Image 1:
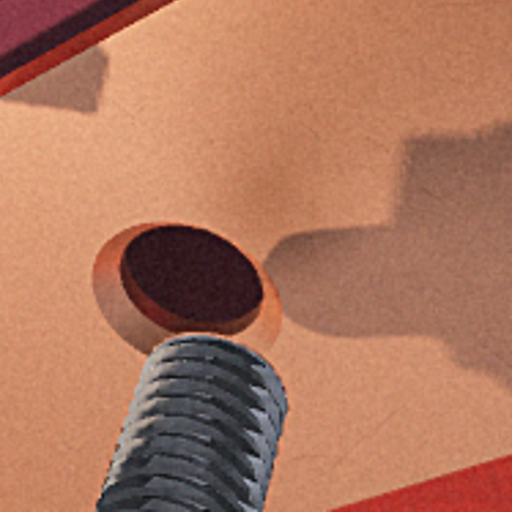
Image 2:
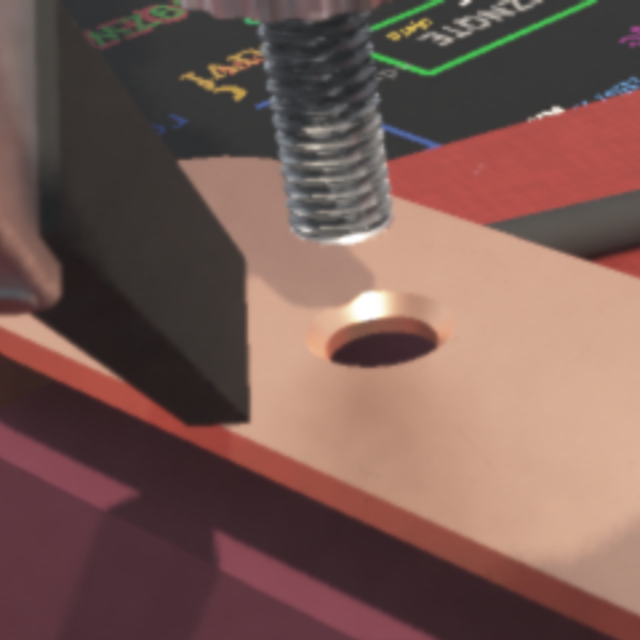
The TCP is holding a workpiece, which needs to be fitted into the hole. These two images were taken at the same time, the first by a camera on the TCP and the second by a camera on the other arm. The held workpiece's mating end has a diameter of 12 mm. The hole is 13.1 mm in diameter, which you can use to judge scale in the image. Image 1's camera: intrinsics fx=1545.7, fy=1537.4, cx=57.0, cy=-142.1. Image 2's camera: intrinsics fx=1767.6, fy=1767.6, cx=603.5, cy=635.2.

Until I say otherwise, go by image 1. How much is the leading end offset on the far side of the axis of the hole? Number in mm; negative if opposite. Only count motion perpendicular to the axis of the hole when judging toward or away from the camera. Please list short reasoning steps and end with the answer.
Image 1: leading end at (216, 384), hole at (185, 298)
Image 2: leading end at (342, 224), hole at (380, 328)
Let g be the gap along the axis, d the offset away from image 1's camera, and s the offset to the right in image 1
s ≈ 4.5 mm
In image 1 it looks 5.4 mm out along the axis: 0.71 g + 0.71 d - 0.02 s = 5.4
In image 2 it looks -2.6 mm across the axis (right is positive): 0.99 d + 0.14 s = -2.6
Solving: g = 11.0 mm, d = -3.3 mm
Answer: -3.3
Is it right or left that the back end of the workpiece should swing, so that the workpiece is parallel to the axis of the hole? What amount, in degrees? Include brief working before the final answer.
Leading end at (216, 384)
10 mm back along its center line: (187, 482)
If it were straight, that would be at (187, 482)
The difference has a component of 0.0 px right
At about 13.73 px/mm, that's 0.0 / 13.73 = 0.0 mm
Its back end leans asin(0.0 / 10) = 0° that way
Answer: 0°
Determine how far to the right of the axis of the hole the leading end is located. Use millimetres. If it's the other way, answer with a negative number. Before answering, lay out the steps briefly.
Leading end at (216, 384), hole at (185, 298)
Gap along the axis ≈ 11.0 mm
Pushed straight in, it lands at (243, 290)
Its miss has a component of 53.1 px right
Scale that way ≈ 11.74 px/mm
Offset = 53.1 / 11.74 = 4.5 mm
Answer: 4.5
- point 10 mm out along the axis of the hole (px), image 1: (157, 382)
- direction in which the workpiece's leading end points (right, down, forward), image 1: [0.30, -0.45, 0.84]
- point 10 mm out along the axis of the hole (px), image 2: (369, 249)
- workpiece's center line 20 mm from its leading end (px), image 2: (317, 49)
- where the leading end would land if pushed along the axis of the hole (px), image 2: (355, 310)
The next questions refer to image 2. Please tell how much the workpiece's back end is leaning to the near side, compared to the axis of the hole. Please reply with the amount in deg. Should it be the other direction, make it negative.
0
